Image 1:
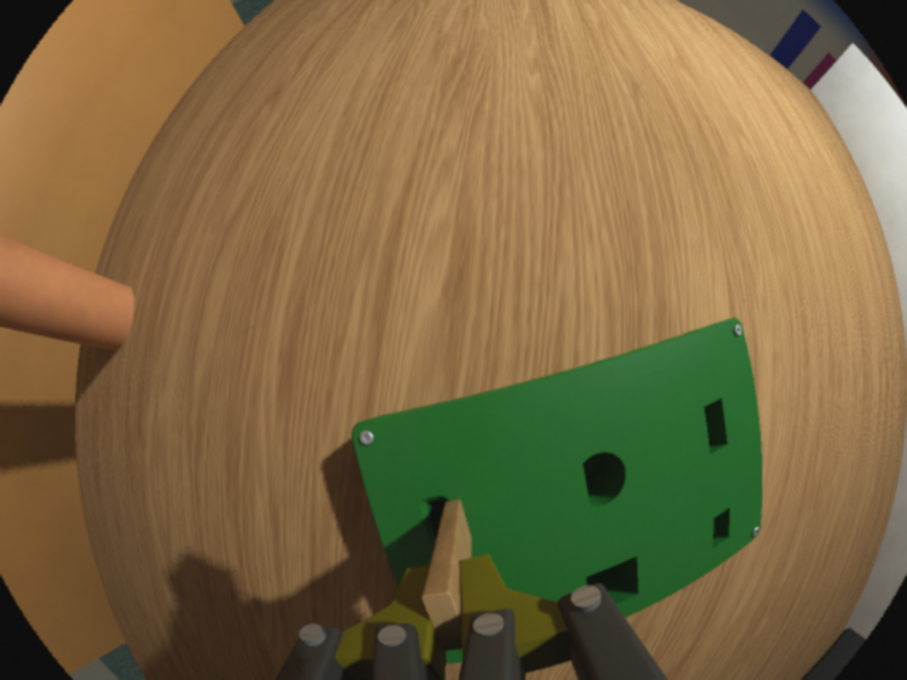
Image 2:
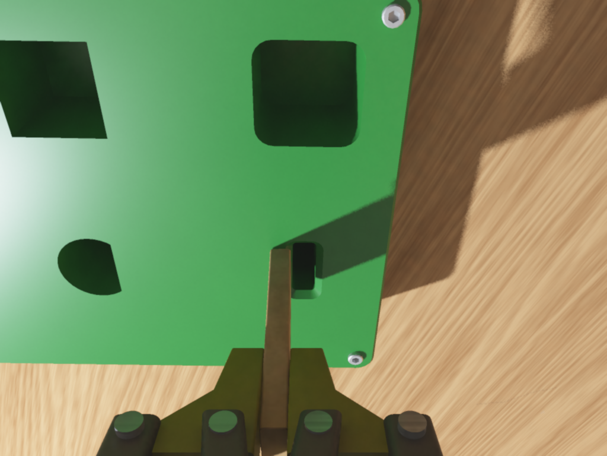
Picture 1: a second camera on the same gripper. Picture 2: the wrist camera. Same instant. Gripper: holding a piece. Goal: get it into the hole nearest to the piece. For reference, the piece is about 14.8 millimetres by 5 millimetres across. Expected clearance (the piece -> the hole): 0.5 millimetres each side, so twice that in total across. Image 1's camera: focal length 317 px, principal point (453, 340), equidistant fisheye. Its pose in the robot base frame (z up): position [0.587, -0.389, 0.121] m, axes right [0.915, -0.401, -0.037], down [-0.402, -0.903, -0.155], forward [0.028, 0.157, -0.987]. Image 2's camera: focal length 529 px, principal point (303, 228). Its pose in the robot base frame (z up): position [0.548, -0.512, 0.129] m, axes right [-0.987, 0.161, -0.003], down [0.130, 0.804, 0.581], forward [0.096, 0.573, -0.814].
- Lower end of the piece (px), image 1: (458, 521)
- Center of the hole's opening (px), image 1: (440, 523)
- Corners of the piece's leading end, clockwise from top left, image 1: (444, 502), (460, 498), (471, 539), (456, 542)
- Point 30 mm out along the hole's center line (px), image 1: (430, 573)
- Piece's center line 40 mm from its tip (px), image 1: (450, 595)
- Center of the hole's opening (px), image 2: (303, 271)
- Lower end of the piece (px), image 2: (281, 271)
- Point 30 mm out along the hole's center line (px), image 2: (303, 364)
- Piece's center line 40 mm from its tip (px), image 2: (276, 406)
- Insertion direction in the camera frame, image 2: [0.00, -0.58, 0.81]
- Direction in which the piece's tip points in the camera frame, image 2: [-0.01, -0.59, 0.81]
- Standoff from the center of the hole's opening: 0.2 mm
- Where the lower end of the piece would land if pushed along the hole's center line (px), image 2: (281, 270)
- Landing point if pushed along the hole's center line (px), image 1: (458, 520)

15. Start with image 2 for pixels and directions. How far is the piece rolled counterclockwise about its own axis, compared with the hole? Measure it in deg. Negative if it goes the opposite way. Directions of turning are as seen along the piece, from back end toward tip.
1

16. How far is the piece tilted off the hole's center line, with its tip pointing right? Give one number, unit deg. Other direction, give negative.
-1
